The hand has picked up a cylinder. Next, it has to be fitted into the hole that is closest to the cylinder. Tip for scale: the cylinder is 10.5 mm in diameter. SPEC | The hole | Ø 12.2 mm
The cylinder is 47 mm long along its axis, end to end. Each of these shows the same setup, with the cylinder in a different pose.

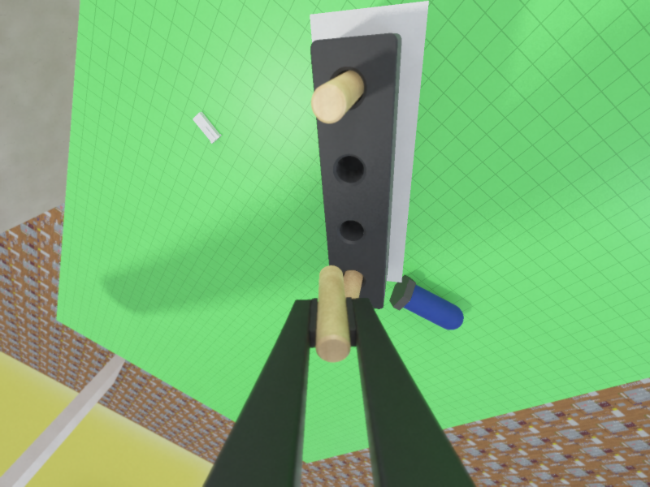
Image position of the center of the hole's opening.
(351, 232)

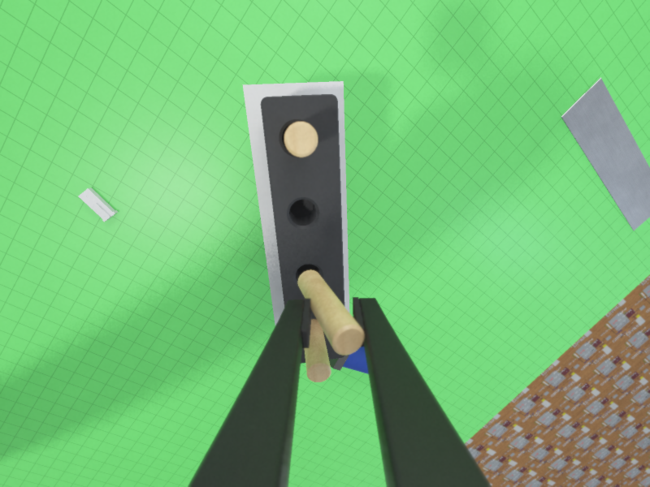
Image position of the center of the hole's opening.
(308, 276)

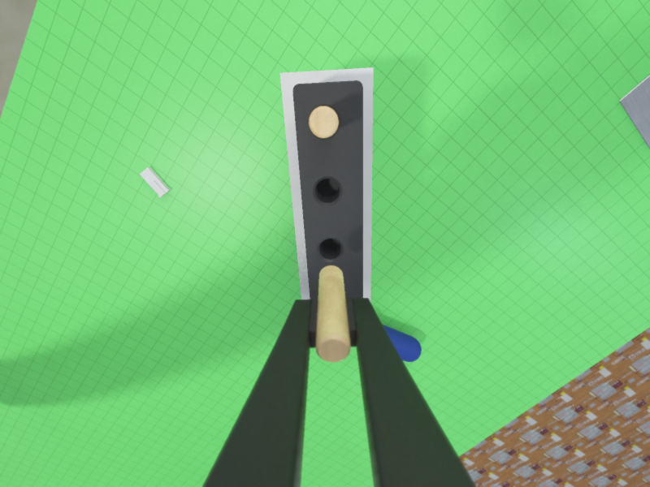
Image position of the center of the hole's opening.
(330, 250)

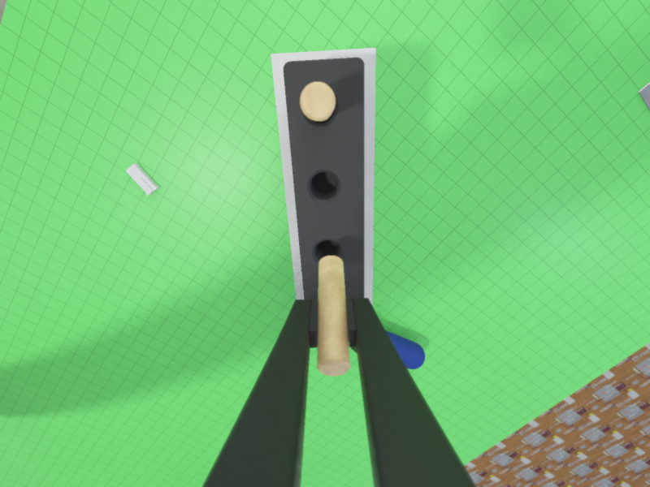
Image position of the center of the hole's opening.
(327, 253)

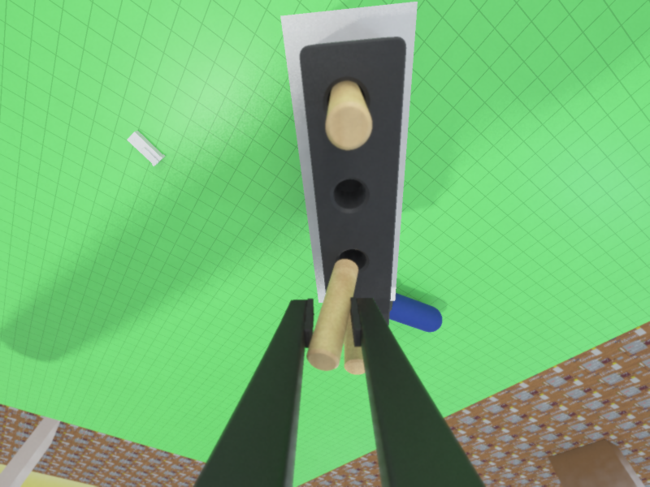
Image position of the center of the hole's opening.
(352, 262)
